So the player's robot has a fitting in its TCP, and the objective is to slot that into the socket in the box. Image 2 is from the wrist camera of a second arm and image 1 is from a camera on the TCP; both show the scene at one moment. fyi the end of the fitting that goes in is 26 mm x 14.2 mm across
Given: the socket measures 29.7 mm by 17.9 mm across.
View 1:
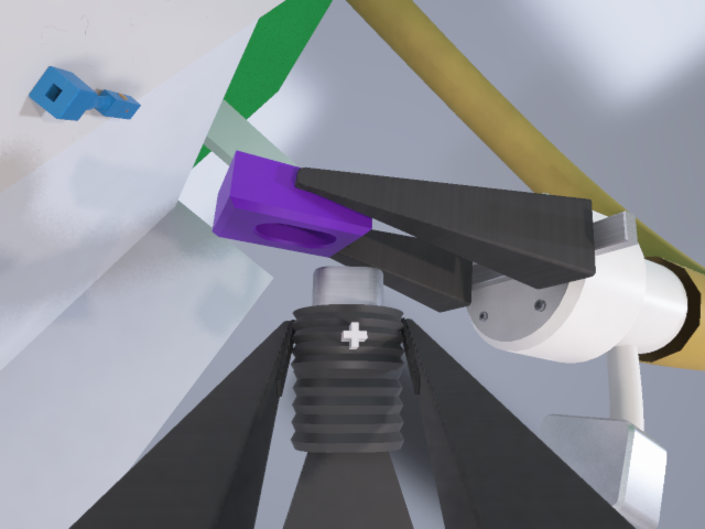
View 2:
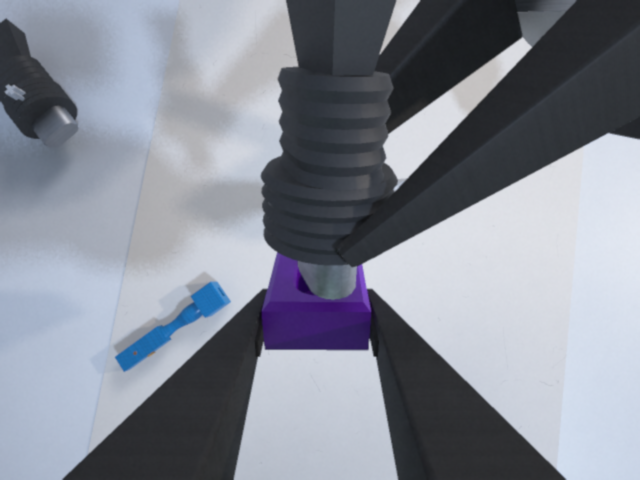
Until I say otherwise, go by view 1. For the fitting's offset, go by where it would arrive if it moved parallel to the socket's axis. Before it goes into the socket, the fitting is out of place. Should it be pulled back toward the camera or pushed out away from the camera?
Pulled back
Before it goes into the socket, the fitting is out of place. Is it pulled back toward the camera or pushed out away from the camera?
Pushed out
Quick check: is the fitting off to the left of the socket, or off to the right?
It's off to the right.
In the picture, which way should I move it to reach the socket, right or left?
left
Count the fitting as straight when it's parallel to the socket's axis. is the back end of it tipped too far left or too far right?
right
